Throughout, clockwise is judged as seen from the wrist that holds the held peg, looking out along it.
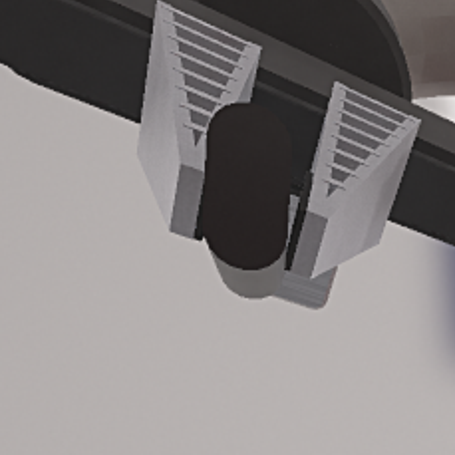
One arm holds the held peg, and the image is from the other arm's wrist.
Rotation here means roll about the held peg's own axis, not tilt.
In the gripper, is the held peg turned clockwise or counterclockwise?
Clockwise
